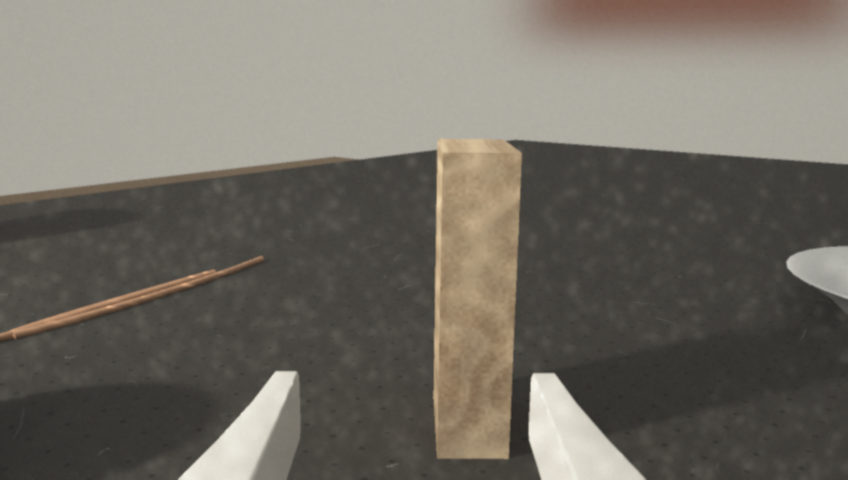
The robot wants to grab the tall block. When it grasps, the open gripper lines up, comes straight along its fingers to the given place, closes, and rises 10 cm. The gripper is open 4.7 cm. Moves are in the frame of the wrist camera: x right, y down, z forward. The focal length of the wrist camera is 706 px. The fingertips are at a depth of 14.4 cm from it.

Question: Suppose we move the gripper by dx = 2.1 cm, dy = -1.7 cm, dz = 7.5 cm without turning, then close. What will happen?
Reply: It's held firmly, and lifts cleanly.
